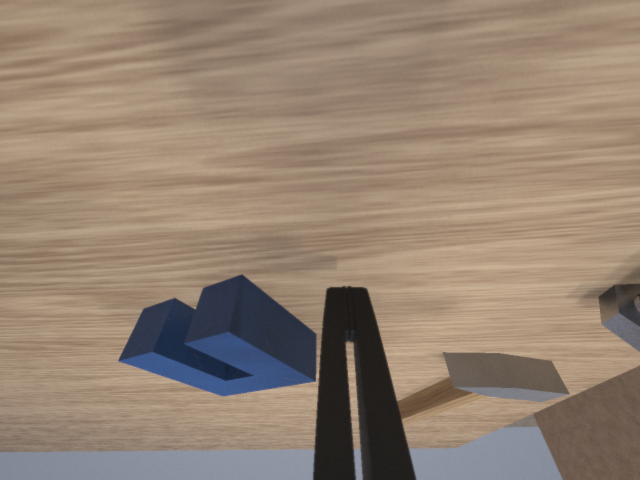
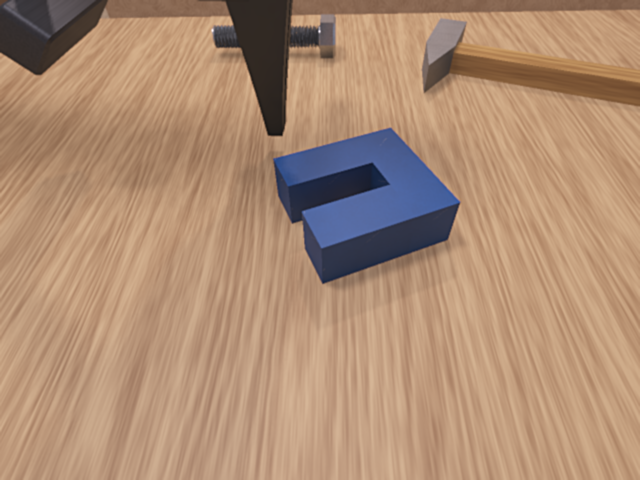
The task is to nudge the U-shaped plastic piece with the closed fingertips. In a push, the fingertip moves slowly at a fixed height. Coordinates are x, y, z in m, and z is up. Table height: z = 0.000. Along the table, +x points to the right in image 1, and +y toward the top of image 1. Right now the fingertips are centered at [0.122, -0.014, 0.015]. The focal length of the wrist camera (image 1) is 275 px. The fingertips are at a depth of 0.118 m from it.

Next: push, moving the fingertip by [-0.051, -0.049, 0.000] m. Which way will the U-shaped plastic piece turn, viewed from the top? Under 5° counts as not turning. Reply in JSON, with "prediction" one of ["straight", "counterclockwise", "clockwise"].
{"prediction": "straight"}
